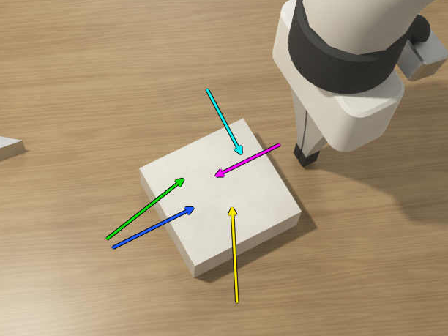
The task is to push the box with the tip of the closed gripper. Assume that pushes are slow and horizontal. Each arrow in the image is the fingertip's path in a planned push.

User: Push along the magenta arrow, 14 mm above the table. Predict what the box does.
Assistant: It slides, and turns counterclockwise by about 15° (seen from above).
